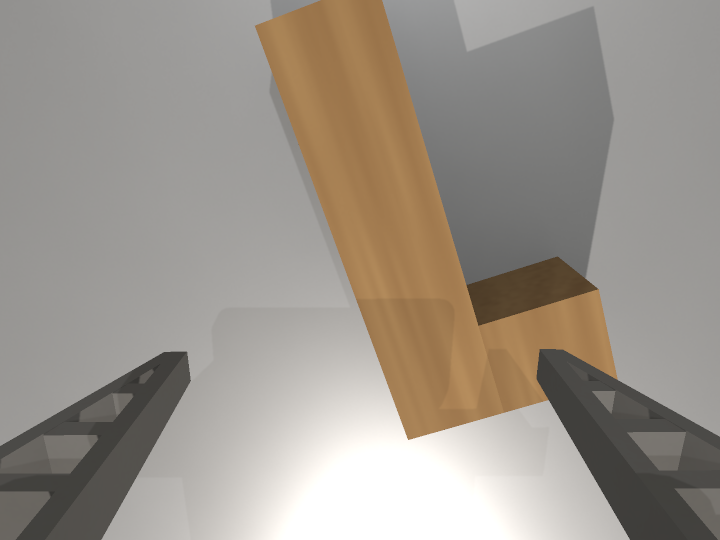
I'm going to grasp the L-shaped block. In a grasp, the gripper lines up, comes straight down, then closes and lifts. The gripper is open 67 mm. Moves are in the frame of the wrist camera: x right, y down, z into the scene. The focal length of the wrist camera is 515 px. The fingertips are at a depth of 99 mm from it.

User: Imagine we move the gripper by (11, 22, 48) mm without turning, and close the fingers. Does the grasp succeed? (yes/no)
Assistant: no

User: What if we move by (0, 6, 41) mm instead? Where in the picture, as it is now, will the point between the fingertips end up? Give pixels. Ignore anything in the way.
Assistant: (362, 359)

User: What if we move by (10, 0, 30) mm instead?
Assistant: (402, 343)

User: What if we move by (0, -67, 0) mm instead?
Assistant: (363, 17)

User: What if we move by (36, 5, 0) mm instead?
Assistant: (550, 389)

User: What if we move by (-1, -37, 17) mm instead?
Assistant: (359, 186)

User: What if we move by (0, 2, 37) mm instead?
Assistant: (362, 346)
